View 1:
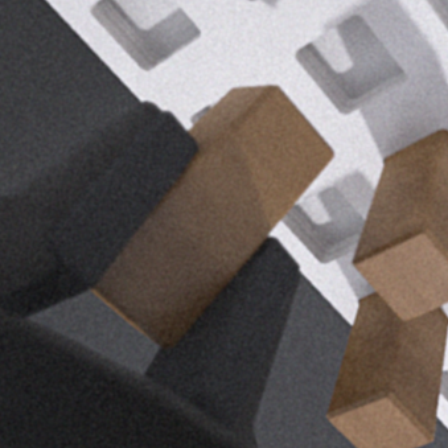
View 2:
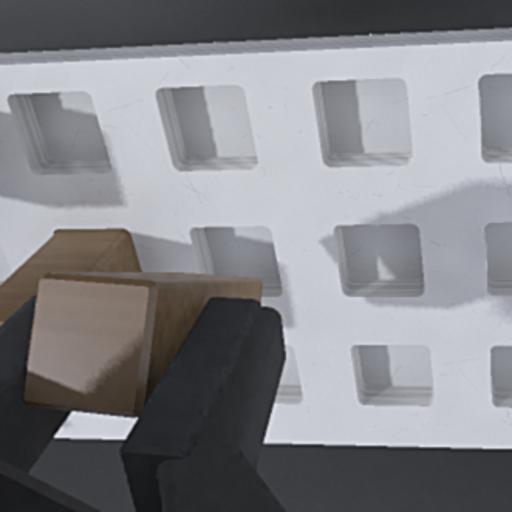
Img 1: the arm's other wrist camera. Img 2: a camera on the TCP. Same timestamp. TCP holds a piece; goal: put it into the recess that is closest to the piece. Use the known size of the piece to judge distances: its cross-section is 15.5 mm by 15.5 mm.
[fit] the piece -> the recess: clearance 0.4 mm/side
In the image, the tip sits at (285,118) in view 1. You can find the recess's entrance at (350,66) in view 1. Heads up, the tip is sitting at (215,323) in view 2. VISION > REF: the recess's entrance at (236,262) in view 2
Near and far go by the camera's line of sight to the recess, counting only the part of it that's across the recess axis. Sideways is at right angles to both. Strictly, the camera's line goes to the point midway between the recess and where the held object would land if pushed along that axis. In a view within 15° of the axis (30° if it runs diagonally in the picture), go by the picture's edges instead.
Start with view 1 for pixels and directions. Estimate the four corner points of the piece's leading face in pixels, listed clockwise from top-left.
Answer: (237,87), (278,84), (334,150), (291,147)
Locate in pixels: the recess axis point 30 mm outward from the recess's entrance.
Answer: (302,160)
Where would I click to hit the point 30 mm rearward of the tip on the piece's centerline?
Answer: (135,277)
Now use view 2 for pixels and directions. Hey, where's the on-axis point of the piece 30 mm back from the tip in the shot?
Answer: (107,340)
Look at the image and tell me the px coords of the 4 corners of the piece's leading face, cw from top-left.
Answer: (180,276), (260,282), (251,371), (170,363)
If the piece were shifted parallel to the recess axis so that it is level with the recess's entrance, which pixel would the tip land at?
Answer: (256,249)
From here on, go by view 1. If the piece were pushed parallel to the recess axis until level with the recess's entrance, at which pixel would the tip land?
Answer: (323,55)
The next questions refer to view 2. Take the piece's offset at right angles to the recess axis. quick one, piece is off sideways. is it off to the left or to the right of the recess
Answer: to the right
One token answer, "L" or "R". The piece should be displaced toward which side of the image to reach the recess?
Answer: L
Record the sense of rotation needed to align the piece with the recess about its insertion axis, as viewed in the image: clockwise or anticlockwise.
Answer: anticlockwise
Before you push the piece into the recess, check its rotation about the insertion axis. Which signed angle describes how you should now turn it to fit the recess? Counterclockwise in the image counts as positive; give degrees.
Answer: +4°
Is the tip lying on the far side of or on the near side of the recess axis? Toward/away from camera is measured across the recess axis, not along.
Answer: Near side
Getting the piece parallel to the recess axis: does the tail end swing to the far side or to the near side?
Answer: Far side
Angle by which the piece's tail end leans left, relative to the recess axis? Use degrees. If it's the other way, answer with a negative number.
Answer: 21
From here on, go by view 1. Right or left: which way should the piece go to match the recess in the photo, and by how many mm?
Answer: Right, 5.4 mm
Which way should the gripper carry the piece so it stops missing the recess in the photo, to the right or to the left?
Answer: It should carry it to the right.
